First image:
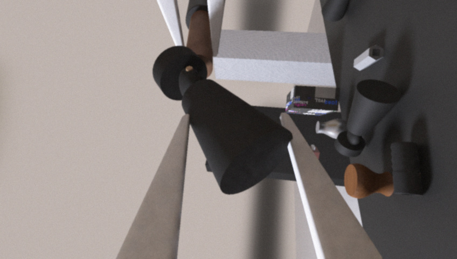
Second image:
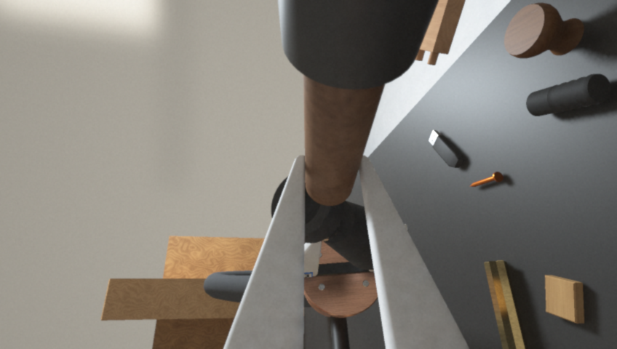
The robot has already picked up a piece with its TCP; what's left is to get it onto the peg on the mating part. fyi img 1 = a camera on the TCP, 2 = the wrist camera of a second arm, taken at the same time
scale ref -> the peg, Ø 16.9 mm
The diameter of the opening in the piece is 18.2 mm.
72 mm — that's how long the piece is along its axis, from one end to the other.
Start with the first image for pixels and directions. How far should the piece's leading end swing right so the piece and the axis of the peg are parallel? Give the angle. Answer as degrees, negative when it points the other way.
30
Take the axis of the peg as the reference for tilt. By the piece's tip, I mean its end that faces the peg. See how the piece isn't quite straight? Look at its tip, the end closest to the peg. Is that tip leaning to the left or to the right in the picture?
Left
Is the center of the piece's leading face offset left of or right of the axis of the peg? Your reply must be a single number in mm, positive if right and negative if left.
-12
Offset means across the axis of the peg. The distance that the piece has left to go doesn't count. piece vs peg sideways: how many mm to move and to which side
12 mm, right
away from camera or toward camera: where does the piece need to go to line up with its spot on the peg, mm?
away from camera, 1 mm
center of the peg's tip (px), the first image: x=198, y=67
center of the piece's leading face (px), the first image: x=176, y=69
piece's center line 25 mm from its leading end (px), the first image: x=198, y=94
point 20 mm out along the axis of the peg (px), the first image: x=196, y=89
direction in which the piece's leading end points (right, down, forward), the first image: [-0.55, -0.63, 0.55]
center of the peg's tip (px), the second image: x=329, y=183
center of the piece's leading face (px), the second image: x=299, y=202
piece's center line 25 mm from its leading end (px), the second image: x=329, y=218
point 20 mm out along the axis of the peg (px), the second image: x=326, y=204
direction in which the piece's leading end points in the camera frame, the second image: [-0.51, -0.35, -0.79]
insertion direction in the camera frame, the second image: [0.00, -0.45, -0.89]
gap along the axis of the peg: 7 mm
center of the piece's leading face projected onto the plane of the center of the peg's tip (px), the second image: x=298, y=195
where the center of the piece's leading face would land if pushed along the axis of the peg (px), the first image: x=177, y=62
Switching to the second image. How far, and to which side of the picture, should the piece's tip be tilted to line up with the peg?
30° to the right
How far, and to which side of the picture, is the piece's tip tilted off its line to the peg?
30° to the left
